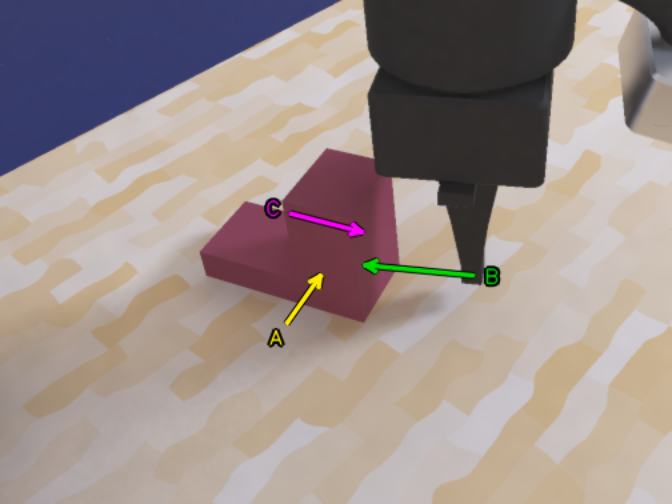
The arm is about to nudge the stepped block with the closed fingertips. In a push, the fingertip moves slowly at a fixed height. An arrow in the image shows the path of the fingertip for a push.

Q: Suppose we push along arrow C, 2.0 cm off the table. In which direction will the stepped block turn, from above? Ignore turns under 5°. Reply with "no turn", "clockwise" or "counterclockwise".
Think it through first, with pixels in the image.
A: The push goes from (290, 213) to (361, 231).
In the image, it goes mostly right.
The center of mass is at (322, 239). Projected to the push's height, it's at (323, 245).
The push's line passes above the center of mass.
Pushing right, above the center of mass, turns it clockwise.
Answer: clockwise
